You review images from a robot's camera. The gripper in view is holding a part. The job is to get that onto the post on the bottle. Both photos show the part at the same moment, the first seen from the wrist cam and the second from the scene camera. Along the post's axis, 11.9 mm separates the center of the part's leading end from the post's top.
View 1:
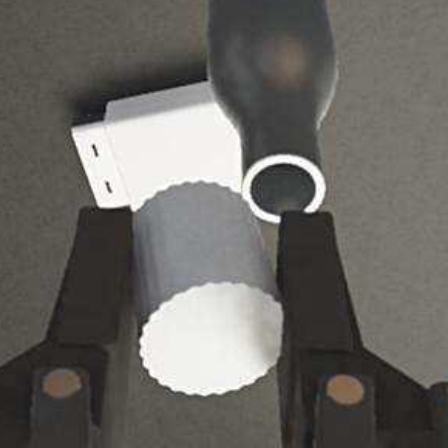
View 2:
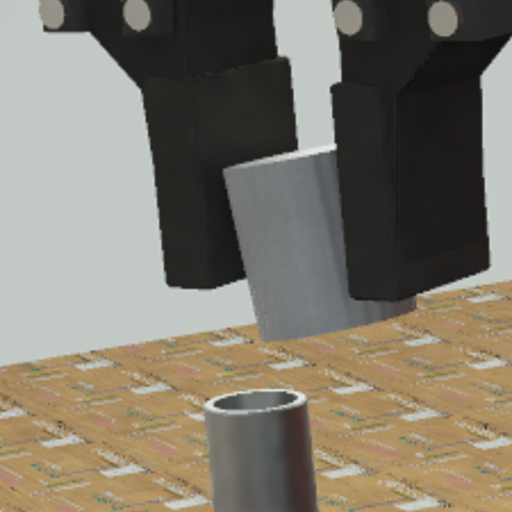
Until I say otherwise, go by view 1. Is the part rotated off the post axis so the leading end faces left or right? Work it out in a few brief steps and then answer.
Leading end at [191, 233]
20 mm back along its center line: [211, 320]
If it were straight, that would be at [188, 320]
The difference has a component of 22.0 px right
At about 6.67 px/mm, that's 22.0 / 6.67 = 3.3 mm
Its tail end leans asin(3.3 / 20) = 9° that way, so its leading end points left
=> Left

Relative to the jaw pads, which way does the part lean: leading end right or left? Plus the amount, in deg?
Left, 10°

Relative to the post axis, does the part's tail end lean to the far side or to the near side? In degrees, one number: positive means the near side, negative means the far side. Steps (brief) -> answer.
If it were straight, the part would be seen about 39° from end-on
It's seen about 41° from end-on
Its tail end leans 41 - 39 = 2° to the far side, so its leading end points to the near side
=> -2

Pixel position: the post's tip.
[283, 189]

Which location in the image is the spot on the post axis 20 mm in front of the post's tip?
[290, 266]

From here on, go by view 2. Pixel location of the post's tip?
[255, 400]

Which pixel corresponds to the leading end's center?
[339, 324]

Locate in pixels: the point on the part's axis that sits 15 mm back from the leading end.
[316, 217]

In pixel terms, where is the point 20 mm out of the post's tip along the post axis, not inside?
[241, 261]

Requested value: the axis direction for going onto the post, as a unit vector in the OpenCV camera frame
[0.06, 0.95, 0.31]

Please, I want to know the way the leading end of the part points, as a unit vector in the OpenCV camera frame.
[0.19, 0.96, 0.21]

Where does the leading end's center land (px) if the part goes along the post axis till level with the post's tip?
[347, 407]

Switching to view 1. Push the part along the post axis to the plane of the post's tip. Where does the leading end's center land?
[193, 189]

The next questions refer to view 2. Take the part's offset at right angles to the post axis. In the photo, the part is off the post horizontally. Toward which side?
The right side

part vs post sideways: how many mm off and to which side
12.7 mm, right
